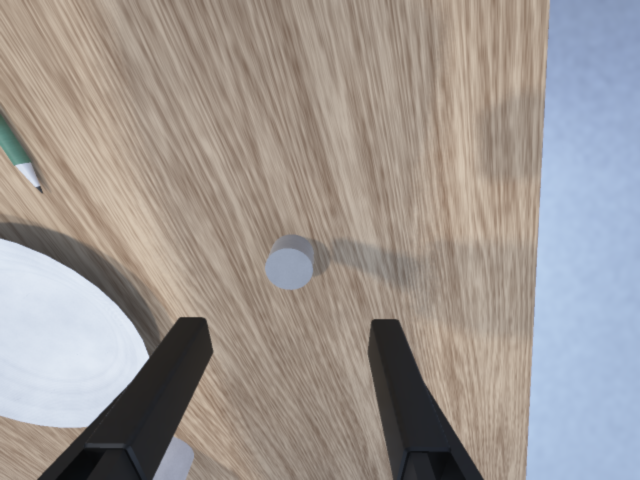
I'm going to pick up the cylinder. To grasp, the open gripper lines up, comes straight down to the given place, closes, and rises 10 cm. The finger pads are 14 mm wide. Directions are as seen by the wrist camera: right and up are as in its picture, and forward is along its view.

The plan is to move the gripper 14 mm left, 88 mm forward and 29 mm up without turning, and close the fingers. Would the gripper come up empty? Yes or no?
No

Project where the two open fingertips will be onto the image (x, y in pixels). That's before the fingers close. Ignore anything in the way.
(245, 244) and (324, 245)

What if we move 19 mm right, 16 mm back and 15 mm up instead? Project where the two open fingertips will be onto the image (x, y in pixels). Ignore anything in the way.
(254, 303) and (447, 305)

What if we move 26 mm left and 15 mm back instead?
(98, 354) and (288, 356)
